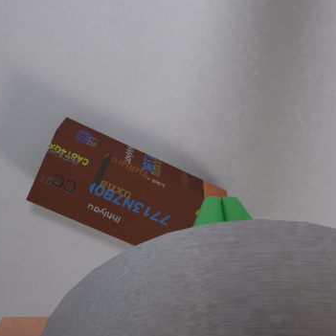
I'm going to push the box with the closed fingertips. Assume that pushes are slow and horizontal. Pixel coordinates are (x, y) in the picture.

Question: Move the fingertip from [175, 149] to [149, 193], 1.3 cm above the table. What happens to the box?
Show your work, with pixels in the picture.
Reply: In the picture, it goes mostly down.
The center of mass is at [129, 195].
The push's line passes right of the center of mass.
Pushing down, right of the center of mass, turns it clockwise.
Answer: It slides, and turns clockwise by about 15° (seen from above).
